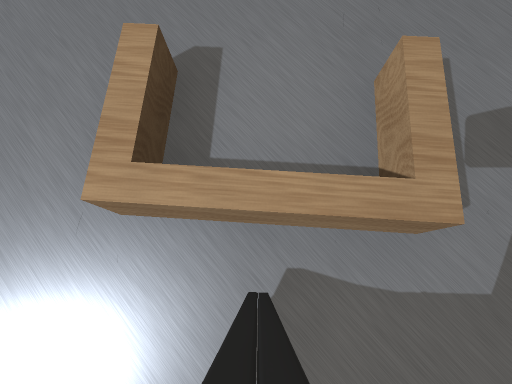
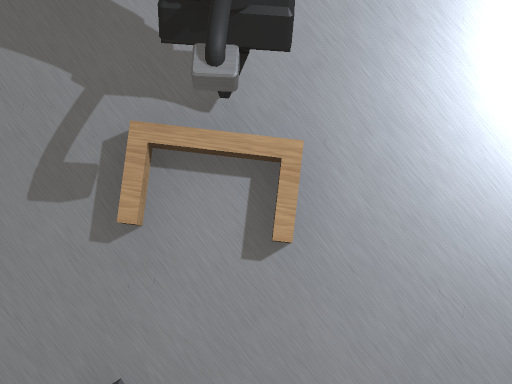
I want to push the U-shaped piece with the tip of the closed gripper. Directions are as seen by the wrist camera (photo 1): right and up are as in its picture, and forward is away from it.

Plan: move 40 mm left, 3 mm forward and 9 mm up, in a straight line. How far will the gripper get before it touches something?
All the way

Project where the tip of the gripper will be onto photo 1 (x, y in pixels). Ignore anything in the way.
(158, 277)

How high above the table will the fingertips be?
16 mm

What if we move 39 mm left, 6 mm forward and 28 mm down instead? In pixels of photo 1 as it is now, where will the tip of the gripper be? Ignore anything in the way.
(164, 361)

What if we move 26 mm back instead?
(258, 336)

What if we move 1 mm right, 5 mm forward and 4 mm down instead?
(260, 306)

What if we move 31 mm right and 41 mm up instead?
(336, 200)
